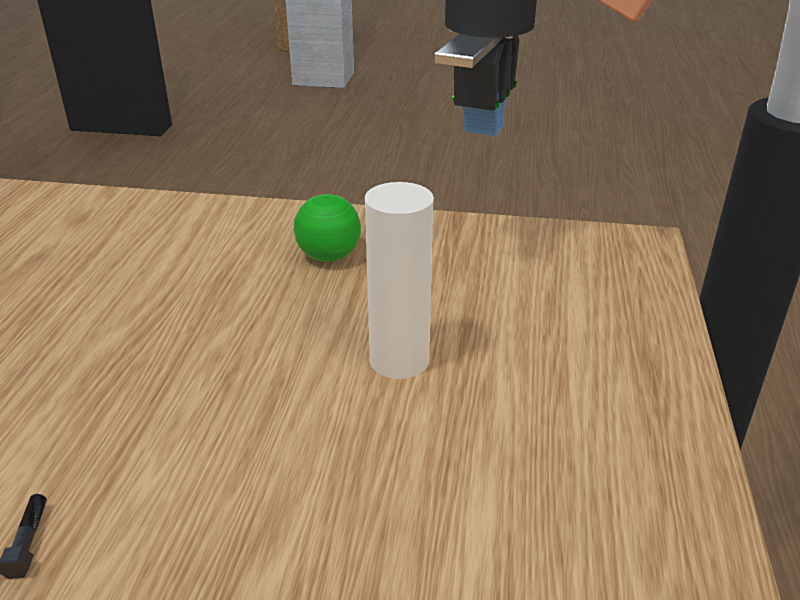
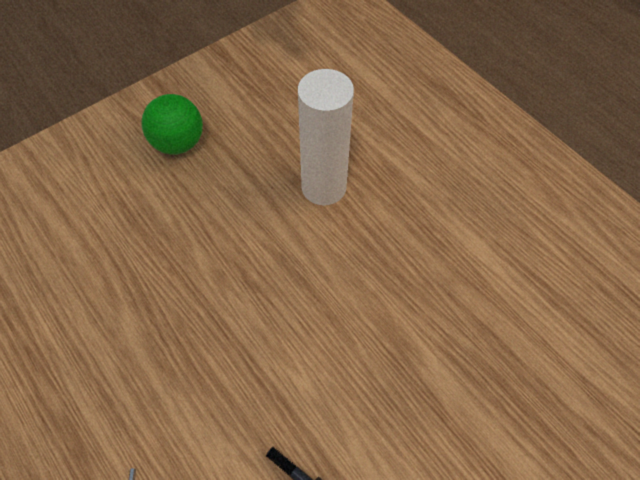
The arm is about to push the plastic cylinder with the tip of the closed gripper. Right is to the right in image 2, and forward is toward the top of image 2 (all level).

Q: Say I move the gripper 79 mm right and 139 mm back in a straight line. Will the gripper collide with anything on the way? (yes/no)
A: yes
